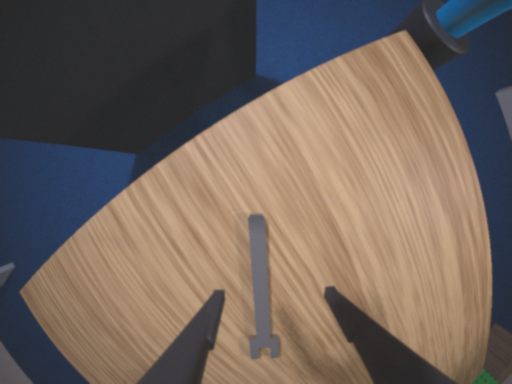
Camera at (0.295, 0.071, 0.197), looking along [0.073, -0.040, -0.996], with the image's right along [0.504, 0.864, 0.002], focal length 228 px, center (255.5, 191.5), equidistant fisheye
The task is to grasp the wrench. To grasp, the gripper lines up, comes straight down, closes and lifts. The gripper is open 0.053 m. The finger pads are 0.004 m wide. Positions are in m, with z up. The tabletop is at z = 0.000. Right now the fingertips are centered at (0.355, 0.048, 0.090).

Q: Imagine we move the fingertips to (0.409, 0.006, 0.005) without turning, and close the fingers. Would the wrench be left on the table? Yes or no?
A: No

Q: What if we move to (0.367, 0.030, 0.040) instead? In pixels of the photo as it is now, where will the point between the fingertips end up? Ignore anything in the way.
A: (257, 283)

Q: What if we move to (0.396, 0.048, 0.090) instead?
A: (307, 340)

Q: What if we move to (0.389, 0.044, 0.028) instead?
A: (285, 288)

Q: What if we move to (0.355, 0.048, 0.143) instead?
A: (287, 368)

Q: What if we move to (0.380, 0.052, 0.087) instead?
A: (300, 318)

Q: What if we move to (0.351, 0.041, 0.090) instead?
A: (260, 293)

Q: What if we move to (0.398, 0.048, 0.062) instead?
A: (300, 317)

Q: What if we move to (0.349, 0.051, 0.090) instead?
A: (274, 283)
